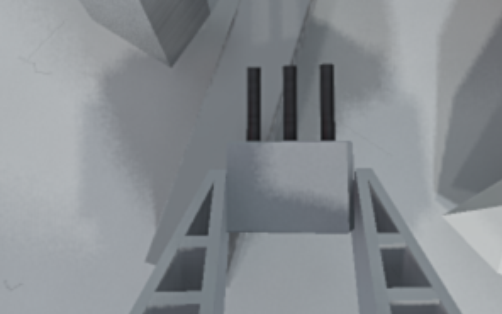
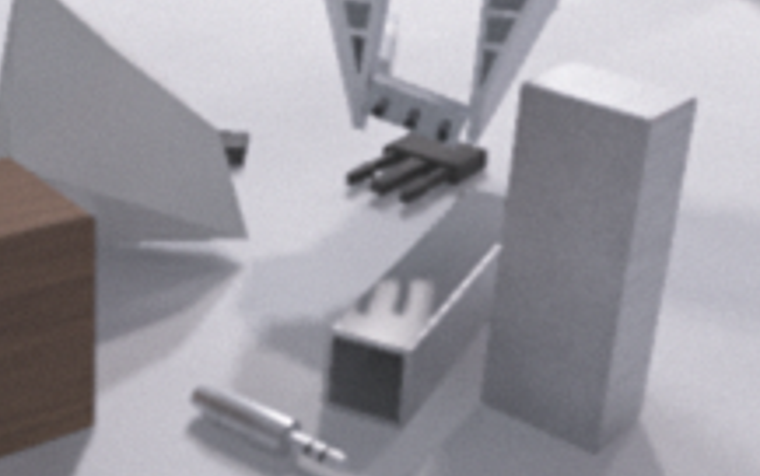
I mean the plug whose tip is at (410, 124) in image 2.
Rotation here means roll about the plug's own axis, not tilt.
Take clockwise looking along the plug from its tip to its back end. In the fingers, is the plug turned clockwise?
yes
